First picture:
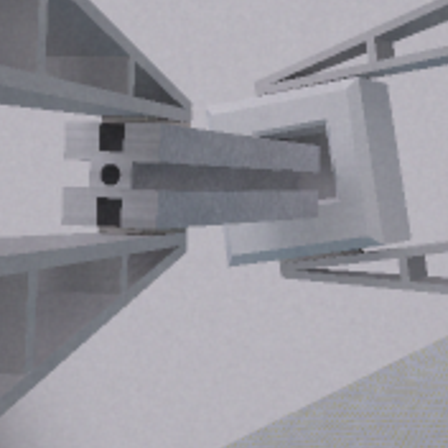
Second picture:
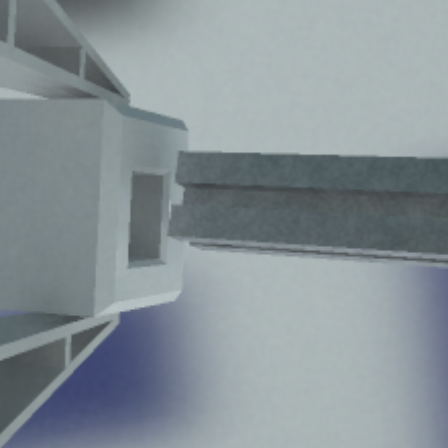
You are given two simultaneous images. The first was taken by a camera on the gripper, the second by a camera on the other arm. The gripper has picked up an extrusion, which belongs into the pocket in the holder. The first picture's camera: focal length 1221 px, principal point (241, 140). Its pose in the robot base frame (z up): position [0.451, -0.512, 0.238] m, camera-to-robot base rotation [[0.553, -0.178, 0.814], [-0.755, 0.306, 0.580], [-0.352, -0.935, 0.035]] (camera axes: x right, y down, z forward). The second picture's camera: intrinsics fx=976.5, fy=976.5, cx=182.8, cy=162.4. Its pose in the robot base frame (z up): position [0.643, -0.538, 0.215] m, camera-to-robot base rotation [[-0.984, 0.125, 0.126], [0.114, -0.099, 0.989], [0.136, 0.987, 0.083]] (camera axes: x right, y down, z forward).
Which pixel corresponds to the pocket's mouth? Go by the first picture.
(295, 166)

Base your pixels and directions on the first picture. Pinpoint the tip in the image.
(284, 180)

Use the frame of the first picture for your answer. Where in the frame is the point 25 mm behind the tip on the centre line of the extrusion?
(247, 179)

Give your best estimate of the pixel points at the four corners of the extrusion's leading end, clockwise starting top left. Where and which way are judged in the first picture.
(252, 144), (319, 146), (317, 217), (249, 214)

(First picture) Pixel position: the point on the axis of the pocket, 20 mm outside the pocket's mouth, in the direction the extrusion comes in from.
(261, 166)

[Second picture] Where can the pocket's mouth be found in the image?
(150, 216)

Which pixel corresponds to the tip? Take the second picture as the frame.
(190, 201)

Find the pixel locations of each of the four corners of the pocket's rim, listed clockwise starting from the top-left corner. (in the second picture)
(134, 170), (168, 175), (164, 259), (130, 262)

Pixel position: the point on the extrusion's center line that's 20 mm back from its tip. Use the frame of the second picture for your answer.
(296, 207)

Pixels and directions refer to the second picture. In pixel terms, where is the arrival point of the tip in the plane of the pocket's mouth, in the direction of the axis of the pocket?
(151, 200)

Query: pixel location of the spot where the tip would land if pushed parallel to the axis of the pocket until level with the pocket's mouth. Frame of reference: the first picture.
(296, 180)

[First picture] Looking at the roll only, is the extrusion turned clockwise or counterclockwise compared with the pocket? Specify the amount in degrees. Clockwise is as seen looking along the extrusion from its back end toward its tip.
Clockwise, 11 deg

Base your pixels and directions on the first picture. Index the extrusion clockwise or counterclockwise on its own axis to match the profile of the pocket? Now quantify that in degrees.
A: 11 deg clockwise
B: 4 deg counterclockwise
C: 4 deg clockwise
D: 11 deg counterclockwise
D

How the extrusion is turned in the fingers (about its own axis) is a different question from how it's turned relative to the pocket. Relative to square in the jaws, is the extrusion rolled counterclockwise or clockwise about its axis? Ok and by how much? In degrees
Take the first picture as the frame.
0 deg

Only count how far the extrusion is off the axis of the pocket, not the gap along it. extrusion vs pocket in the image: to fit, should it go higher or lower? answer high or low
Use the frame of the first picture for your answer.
high

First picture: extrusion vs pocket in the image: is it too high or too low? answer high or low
low

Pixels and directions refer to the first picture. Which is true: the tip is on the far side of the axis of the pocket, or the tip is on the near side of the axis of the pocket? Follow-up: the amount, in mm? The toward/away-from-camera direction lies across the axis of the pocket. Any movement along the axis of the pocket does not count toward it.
Near side, 0.3 mm

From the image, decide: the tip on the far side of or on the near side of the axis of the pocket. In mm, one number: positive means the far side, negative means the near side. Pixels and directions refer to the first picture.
-0.3

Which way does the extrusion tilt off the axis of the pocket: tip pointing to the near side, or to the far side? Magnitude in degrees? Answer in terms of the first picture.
Far side, 4 deg

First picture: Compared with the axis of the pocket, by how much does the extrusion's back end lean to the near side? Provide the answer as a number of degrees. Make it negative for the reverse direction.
4
